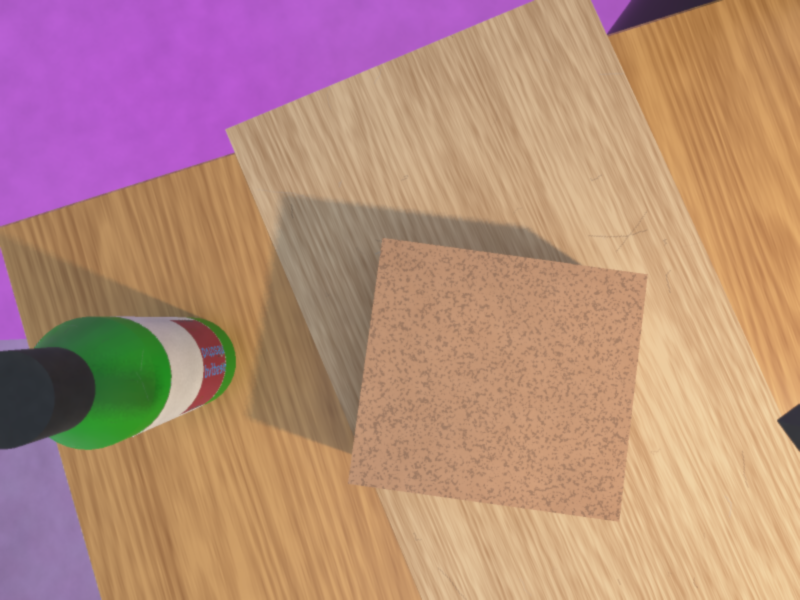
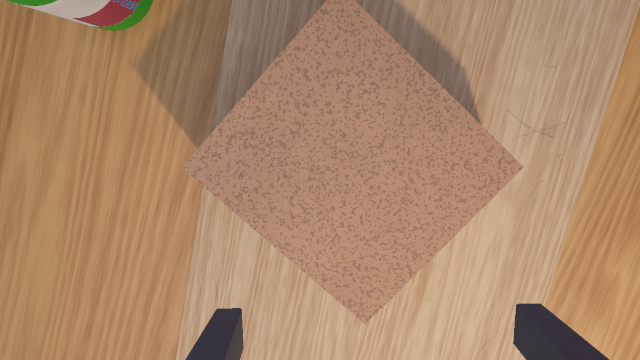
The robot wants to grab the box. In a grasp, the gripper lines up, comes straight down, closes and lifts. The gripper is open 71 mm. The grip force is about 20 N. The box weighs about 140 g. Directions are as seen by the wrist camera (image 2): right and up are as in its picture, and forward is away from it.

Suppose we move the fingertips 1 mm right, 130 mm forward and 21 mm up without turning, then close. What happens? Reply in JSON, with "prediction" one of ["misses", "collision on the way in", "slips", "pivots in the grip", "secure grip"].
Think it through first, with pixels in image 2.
Open fingertips: [285, 212] and [414, 210]
Their height above the table: 16 mm
Way in: a finger hits the box at [437, 235].
Answer: {"prediction": "collision on the way in"}

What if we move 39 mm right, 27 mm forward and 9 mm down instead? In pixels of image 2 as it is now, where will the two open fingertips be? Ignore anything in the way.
[378, 328] and [599, 325]

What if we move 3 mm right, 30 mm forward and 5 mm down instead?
[267, 313] and [483, 309]

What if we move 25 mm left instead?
[148, 328] and [420, 324]

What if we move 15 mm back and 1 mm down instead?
[231, 356] and [543, 351]

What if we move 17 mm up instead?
[242, 264] and [514, 260]
